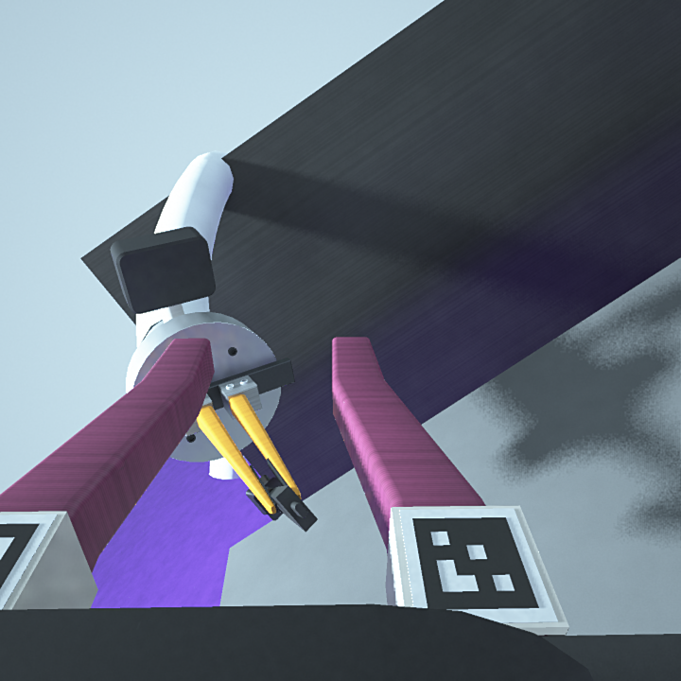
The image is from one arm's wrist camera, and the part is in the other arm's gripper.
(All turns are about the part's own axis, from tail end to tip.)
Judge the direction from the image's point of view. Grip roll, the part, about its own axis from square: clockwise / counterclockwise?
counterclockwise
